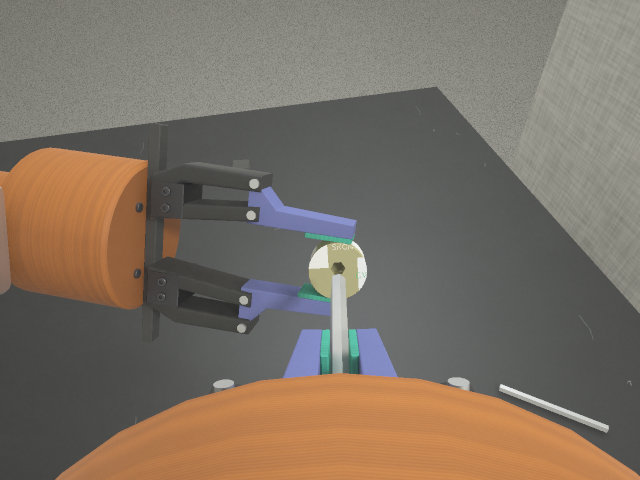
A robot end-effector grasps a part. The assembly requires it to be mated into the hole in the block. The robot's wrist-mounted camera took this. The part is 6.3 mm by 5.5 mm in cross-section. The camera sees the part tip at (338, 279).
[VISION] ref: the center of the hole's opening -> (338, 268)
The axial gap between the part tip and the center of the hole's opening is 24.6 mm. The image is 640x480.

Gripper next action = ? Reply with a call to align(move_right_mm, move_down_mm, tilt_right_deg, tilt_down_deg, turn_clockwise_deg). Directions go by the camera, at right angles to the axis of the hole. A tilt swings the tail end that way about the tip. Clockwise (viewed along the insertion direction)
align(0.1, 1.6, 0, -12, 13)
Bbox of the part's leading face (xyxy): [331, 273, 345, 286]
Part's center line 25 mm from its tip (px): (338, 311)
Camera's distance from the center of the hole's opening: 22.4 cm
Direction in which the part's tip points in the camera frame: [0.03, -0.40, 0.92]
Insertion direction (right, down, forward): [0.03, -0.20, 0.98]
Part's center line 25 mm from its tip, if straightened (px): (338, 298)
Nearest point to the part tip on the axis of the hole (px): (338, 283)
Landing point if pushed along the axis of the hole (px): (337, 265)
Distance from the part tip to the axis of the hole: 1.6 mm
